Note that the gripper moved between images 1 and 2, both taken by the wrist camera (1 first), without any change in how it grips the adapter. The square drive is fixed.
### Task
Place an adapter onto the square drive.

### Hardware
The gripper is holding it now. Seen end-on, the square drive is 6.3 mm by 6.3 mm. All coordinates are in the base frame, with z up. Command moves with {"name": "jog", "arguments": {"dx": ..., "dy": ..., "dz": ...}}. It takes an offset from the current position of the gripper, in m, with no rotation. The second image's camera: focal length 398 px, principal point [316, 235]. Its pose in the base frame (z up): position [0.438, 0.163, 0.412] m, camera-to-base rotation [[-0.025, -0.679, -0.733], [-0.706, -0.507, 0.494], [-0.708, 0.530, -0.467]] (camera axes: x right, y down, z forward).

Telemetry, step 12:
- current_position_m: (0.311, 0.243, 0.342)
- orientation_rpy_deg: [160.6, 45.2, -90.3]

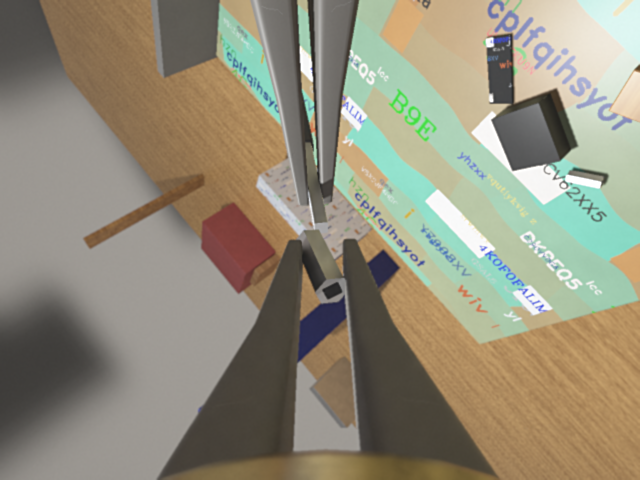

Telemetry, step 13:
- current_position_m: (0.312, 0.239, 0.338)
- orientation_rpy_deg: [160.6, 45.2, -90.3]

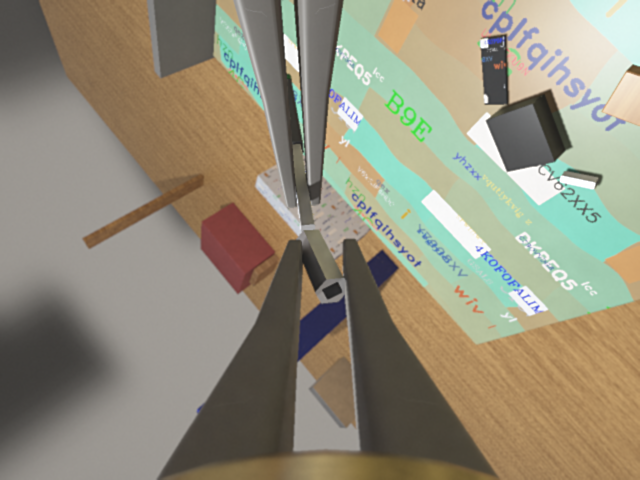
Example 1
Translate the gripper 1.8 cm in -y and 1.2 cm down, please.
{"name": "jog", "arguments": {"dx": 0.000, "dy": -0.018, "dz": -0.012}}

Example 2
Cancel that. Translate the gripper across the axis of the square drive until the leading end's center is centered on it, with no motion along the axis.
{"name": "jog", "arguments": {"dx": -0.003, "dy": 0.000, "dz": 0.000}}
